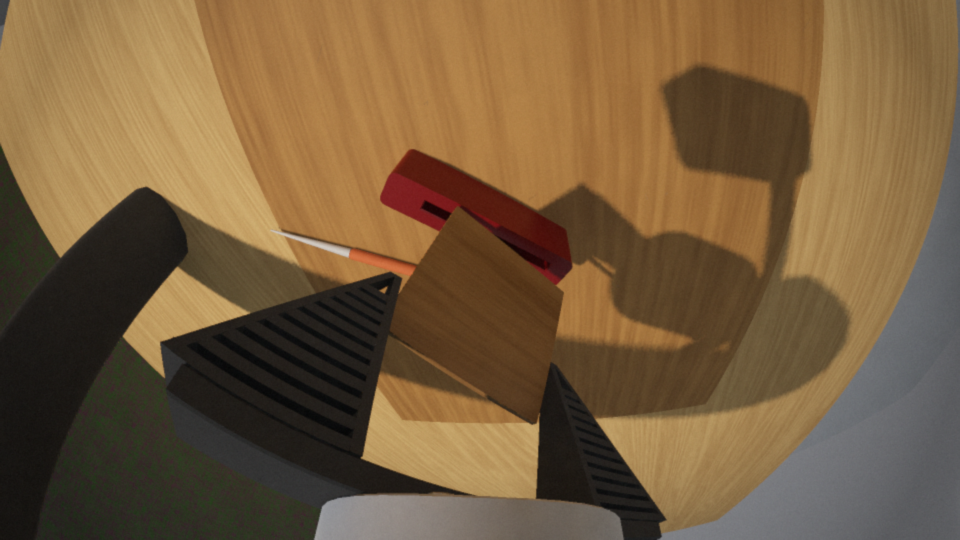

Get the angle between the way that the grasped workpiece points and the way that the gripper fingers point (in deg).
17°
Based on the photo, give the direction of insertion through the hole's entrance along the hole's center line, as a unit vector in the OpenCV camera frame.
[0.09, -0.63, 0.77]
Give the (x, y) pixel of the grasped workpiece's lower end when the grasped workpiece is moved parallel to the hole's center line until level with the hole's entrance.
(512, 243)
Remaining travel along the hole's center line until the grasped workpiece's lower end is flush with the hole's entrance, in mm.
5.4 mm
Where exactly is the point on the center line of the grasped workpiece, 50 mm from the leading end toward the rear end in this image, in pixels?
(472, 356)
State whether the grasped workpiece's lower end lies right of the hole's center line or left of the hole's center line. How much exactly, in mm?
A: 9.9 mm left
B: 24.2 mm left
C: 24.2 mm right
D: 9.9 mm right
D
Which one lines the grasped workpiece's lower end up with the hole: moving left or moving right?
Left
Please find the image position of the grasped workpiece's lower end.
(512, 252)
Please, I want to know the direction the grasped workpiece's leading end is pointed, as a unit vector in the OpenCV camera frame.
[0.28, -0.63, 0.72]
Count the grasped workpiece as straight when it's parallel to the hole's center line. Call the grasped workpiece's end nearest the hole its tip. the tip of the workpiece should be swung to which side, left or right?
left
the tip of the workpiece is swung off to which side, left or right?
right
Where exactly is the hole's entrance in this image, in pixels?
(488, 237)
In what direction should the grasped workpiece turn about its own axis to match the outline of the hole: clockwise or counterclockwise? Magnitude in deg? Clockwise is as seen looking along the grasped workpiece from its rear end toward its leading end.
Counterclockwise, 8°
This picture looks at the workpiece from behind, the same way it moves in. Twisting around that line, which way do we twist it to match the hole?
Counterclockwise.
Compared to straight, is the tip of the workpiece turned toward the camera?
Yes
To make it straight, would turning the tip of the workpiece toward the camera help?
No
